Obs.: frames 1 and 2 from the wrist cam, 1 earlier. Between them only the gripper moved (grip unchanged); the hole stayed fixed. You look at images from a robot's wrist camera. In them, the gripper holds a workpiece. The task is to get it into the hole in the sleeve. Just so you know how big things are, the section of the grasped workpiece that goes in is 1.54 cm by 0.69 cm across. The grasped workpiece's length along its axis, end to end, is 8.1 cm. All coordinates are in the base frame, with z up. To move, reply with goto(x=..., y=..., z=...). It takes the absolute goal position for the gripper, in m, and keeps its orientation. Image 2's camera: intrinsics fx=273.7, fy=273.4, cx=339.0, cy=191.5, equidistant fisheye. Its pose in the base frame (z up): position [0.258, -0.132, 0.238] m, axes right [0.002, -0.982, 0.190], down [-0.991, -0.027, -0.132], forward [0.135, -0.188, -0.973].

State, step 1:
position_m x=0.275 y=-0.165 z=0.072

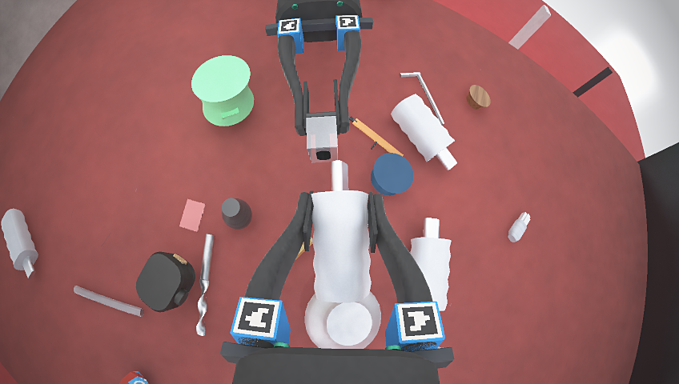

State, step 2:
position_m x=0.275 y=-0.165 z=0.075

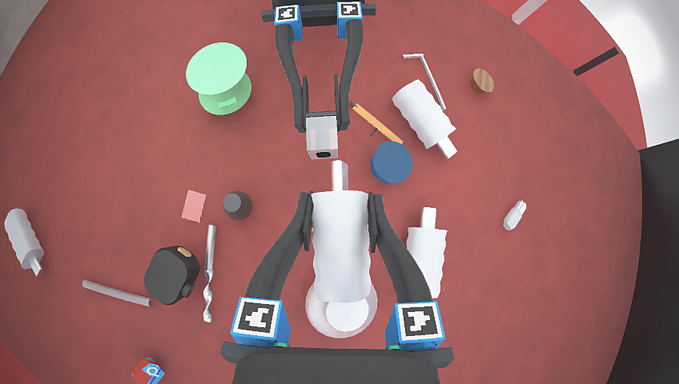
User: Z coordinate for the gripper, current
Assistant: 0.075 m
